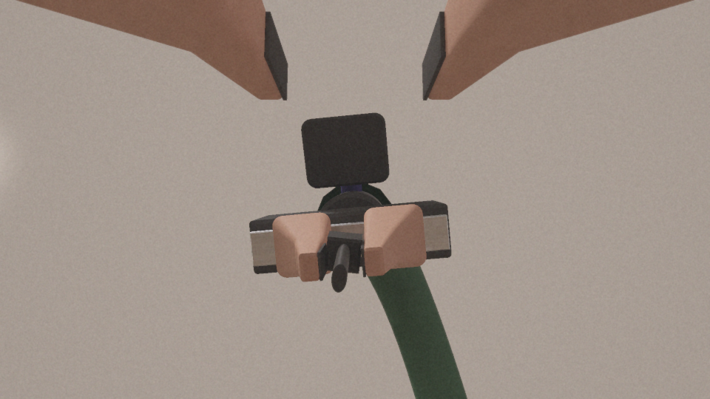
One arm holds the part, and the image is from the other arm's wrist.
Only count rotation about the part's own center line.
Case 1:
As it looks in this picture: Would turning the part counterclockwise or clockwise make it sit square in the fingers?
Counterclockwise

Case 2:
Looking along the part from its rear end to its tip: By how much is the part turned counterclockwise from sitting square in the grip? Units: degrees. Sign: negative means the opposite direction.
11.1
